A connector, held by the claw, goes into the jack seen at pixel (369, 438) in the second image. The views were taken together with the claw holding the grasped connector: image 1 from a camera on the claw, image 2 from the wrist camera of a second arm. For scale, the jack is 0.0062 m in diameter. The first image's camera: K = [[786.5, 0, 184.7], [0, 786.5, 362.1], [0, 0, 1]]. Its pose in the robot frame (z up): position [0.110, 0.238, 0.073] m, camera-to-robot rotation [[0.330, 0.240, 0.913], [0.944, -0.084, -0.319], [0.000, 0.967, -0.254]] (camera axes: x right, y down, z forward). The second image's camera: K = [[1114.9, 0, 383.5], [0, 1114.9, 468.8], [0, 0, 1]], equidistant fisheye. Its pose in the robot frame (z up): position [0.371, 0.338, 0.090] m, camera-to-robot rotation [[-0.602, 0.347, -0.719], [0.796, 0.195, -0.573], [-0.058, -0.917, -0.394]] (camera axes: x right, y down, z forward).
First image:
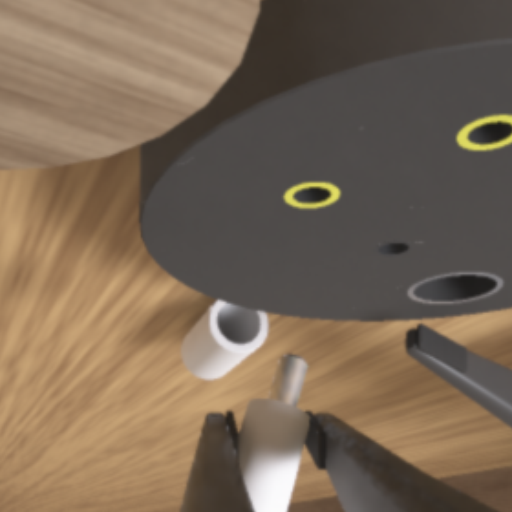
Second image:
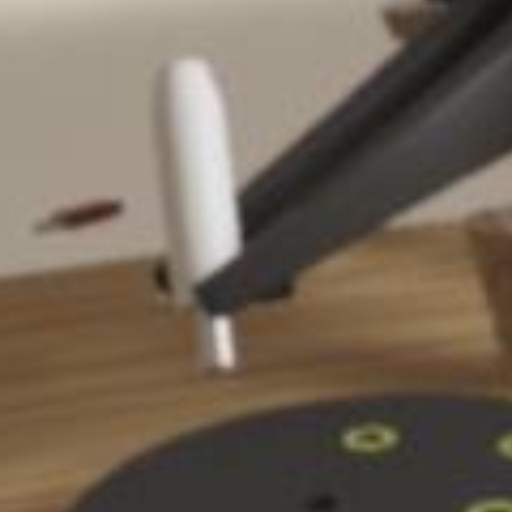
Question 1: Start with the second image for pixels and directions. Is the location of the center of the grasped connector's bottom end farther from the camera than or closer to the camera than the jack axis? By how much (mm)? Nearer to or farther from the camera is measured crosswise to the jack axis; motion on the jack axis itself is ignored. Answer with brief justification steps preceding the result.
The second image: tip at (219, 371), jack at (369, 438)
The first image: tip at (294, 358), jack at (311, 195)
Let g be the gap along the axis, d the offset away from the second image's camera, and s the offset to the right in the second image
s ≈ -24.7 mm
In the second image it looks 12.7 mm out along the axis: 0.93 g + 0.37 d + 0.02 s = 12.7
In the first image it looks -4.6 mm across the axis (right is positive): -0.79 d + 0.61 s = -4.6
Solving: g = 19.5 mm, d = -13.2 mm
Final answer: Closer, 13.2 mm

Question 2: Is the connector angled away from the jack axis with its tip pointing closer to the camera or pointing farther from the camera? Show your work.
If it were straight, the connector would be seen about 73° from end-on
It's seen about 91° from end-on
Its tail end leans 91 - 73 = 18° farther from the camera, so its tip points closer to the camera
Final answer: Closer

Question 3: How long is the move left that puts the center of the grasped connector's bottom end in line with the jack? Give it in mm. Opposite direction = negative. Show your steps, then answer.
Tip at (219, 371), jack at (369, 438)
Gap along the axis ≈ 19.5 mm
Pushed straight in, it lands at (232, 480)
Its miss has a component of 140.7 px left
Scale that way ≈ 5.69 px/mm
Offset = 140.7 / 5.69 = 24.7 mm
Final answer: -24.7

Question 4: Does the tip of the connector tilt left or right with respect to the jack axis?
Right
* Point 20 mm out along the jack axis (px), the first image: (317, 314)
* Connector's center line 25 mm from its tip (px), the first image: (258, 483)
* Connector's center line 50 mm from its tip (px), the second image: (181, 77)
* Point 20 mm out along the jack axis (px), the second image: (362, 332)
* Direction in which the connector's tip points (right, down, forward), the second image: [0.14, 0.99, 0.09]
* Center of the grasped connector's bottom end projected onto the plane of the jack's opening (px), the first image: (290, 261)

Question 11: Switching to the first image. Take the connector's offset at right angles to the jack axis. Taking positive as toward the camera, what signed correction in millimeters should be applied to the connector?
+27.8 mm
